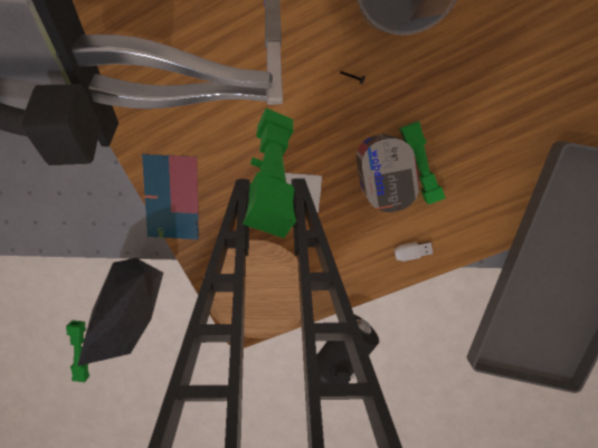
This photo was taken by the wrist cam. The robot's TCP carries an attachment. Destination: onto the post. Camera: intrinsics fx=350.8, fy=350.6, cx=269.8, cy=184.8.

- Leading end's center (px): (275, 122)
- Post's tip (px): (274, 102)
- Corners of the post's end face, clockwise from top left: (268, 100), (281, 100), (281, 104), (268, 104)
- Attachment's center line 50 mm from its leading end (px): (271, 181)
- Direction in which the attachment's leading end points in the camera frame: [0.04, -0.62, 0.78]
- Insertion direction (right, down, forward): [-0.01, -0.82, 0.58]
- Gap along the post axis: 18.6 mm
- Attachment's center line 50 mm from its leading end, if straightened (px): (277, 203)
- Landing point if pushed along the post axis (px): (274, 98)

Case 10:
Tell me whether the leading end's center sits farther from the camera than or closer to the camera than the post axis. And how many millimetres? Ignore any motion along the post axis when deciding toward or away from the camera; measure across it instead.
Closer, 3.1 mm

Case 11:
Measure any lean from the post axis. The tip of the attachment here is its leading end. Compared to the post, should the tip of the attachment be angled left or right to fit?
Left.

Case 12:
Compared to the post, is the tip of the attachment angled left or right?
Right.

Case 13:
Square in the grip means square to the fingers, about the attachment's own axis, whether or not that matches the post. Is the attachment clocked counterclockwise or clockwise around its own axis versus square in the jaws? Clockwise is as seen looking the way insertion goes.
Clockwise

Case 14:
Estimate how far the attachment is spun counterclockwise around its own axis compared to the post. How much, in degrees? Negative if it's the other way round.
-24

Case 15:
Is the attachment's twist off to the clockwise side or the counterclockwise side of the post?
clockwise

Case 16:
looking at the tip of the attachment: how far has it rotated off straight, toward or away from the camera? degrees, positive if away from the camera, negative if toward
+16°
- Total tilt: 16°
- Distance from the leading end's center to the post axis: 3.1 mm
